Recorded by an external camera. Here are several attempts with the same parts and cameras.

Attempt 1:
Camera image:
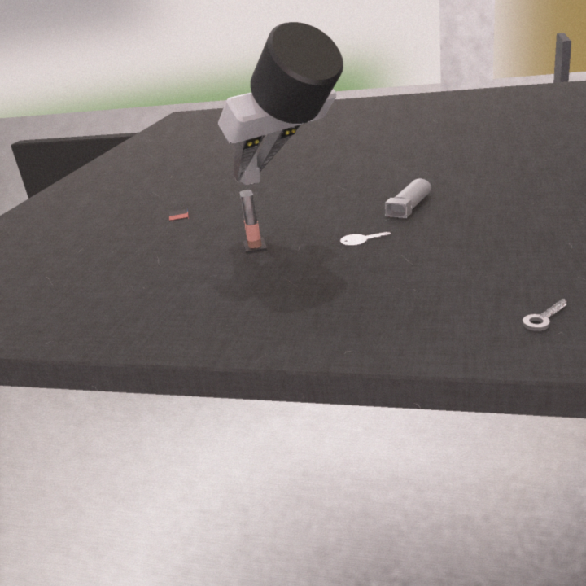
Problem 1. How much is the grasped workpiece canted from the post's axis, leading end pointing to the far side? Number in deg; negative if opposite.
-0.3

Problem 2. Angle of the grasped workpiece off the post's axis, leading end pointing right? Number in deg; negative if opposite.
-5.2

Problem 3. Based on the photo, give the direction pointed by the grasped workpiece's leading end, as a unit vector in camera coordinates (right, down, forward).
[0.03, 0.89, 0.45]

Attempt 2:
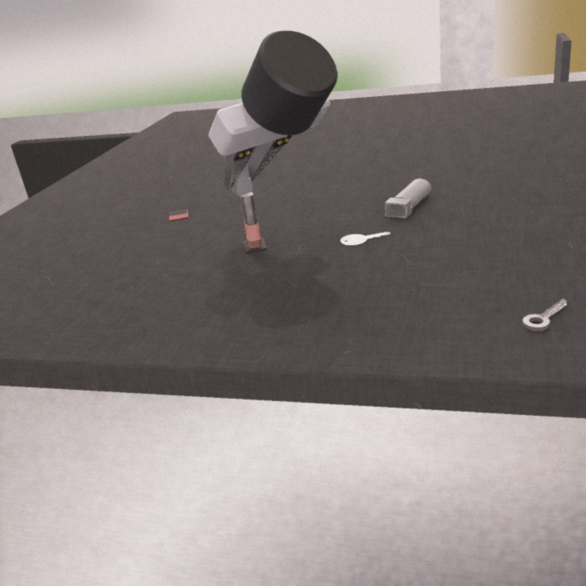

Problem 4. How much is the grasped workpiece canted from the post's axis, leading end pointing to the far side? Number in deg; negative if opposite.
5.4

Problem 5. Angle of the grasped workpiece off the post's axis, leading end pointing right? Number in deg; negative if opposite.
1.0

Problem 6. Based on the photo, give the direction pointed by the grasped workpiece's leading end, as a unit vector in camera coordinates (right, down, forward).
[0.13, 0.83, 0.55]

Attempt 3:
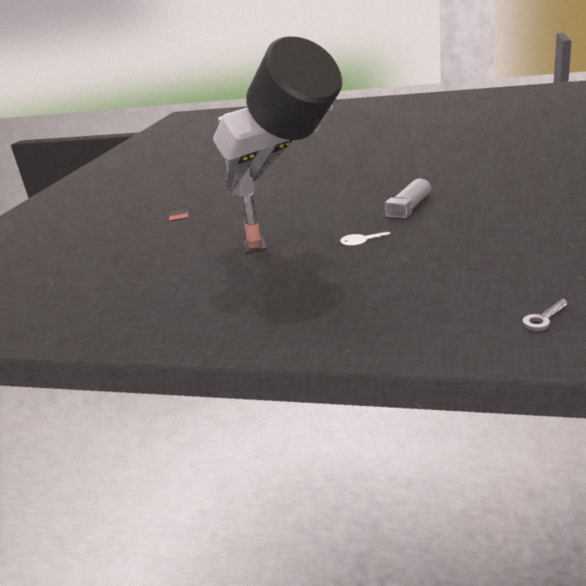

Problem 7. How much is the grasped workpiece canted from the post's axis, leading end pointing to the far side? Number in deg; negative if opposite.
-0.3

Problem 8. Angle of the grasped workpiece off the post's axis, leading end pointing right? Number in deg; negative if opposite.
-0.3

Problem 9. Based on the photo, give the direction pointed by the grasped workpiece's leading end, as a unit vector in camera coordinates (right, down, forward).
[0.12, 0.88, 0.46]

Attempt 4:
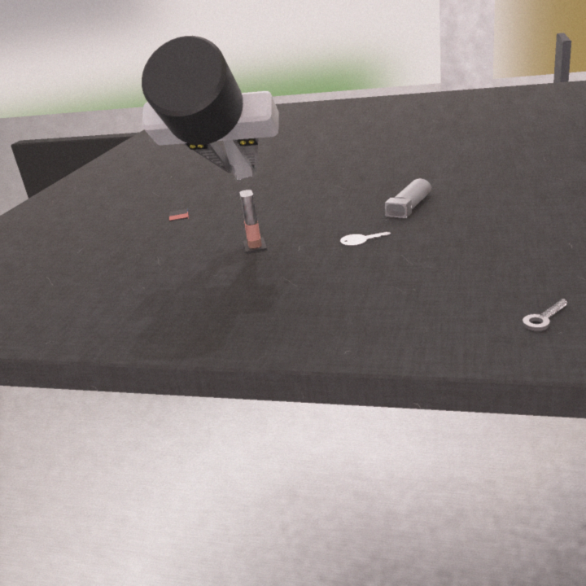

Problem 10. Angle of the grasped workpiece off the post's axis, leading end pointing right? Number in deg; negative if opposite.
5.5

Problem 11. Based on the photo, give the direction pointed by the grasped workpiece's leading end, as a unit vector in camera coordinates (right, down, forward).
[0.22, 0.86, 0.46]

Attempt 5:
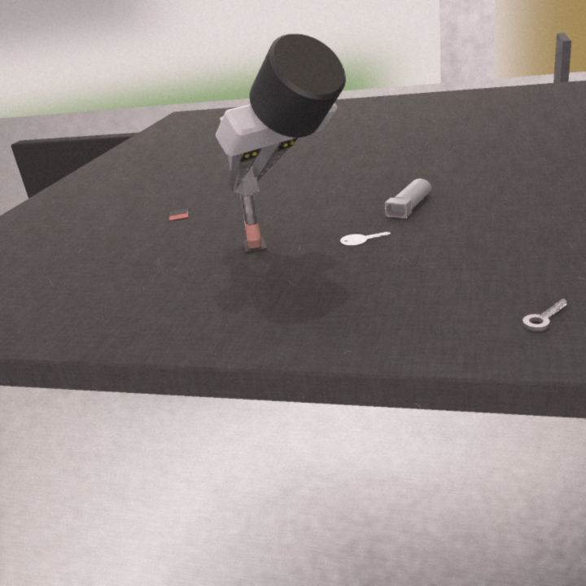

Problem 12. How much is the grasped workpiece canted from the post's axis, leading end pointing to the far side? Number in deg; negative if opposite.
2.3

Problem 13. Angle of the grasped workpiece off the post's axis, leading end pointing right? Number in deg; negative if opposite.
1.7

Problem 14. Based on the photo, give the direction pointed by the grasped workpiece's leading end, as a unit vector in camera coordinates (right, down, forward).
[0.15, 0.85, 0.50]

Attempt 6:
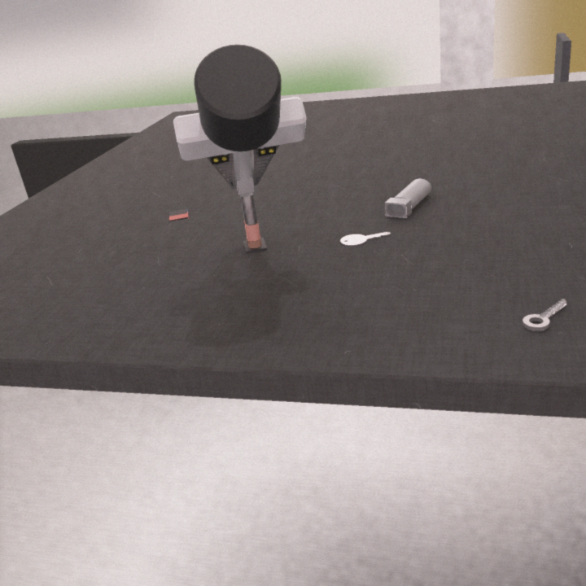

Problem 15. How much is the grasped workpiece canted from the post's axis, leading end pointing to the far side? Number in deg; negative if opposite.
0.0

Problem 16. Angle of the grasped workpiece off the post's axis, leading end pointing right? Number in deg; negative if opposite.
0.0

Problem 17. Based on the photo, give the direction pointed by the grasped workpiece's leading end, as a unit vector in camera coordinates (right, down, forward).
[0.12, 0.88, 0.46]
